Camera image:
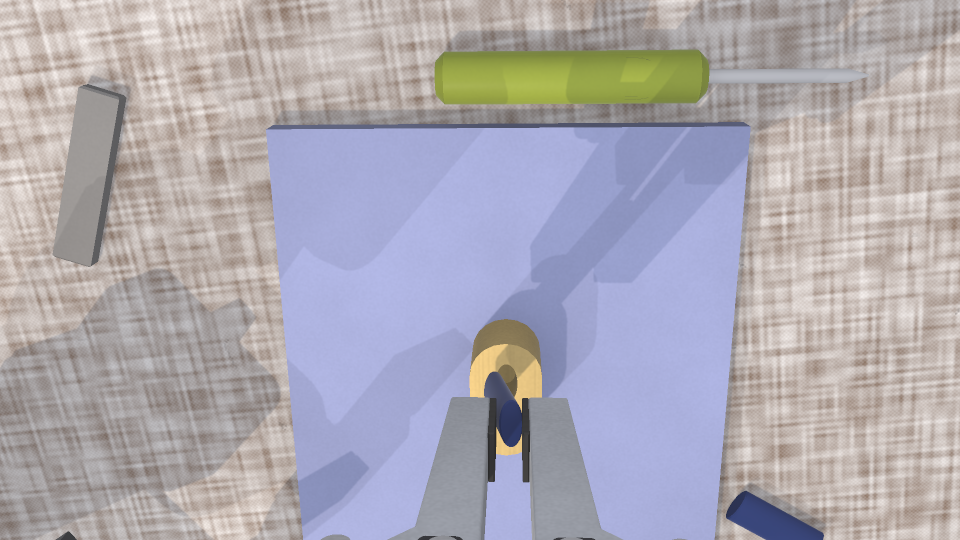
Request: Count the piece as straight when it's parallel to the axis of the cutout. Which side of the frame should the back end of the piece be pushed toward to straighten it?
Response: Left

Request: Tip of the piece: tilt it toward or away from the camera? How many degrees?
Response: Toward, 12°

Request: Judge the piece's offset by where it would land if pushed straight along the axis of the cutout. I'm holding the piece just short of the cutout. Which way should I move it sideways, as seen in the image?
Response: Right.
